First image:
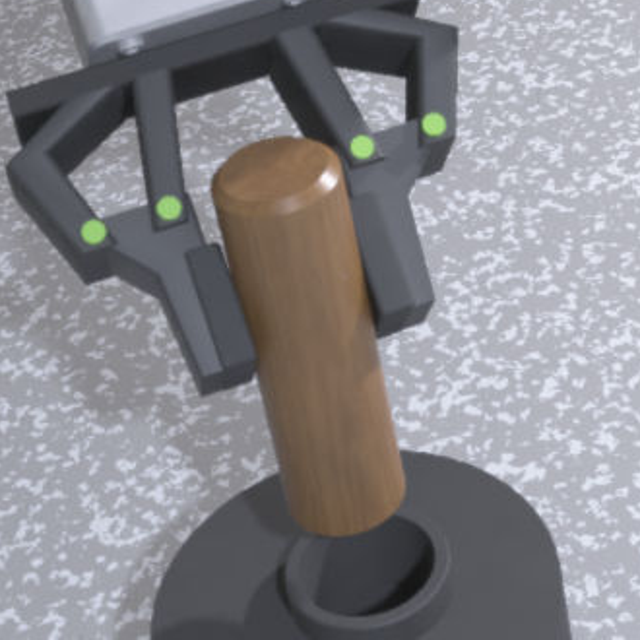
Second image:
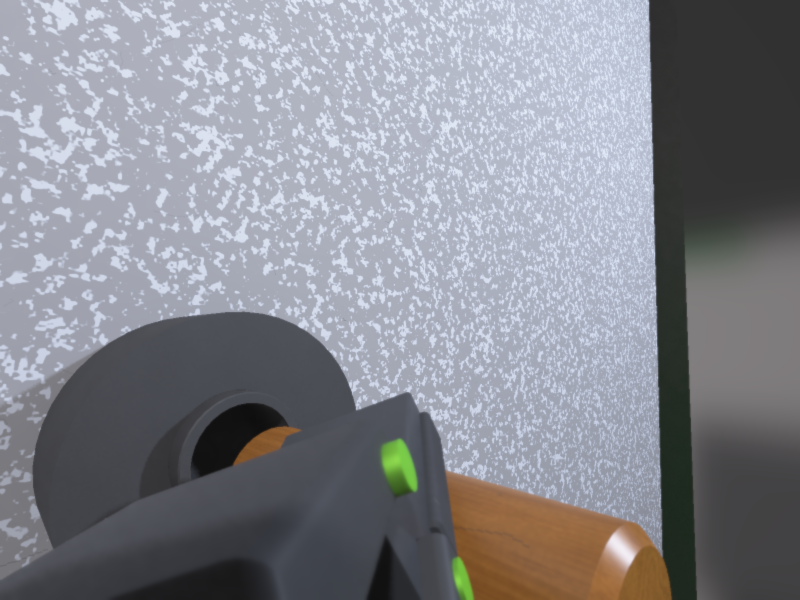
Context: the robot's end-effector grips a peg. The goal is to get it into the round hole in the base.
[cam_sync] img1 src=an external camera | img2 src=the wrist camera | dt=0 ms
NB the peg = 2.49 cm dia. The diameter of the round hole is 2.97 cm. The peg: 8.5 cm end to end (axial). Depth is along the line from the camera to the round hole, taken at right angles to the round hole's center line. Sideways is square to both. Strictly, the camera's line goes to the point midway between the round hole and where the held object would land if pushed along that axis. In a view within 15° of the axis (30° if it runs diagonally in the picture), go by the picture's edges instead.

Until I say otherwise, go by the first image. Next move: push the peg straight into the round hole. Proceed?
Yes. It's lined up and straight, so push it straight in.
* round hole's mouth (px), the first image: (366, 563)
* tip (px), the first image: (347, 499)
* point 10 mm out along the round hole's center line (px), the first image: (358, 529)
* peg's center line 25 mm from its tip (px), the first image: (327, 409)
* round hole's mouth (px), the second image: (246, 456)
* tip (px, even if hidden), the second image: (273, 476)
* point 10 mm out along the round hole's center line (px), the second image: (262, 463)
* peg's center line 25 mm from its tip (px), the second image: (331, 503)
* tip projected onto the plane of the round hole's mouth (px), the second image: (242, 462)
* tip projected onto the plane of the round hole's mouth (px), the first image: (361, 559)

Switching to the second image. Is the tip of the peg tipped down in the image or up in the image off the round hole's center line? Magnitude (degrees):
0°
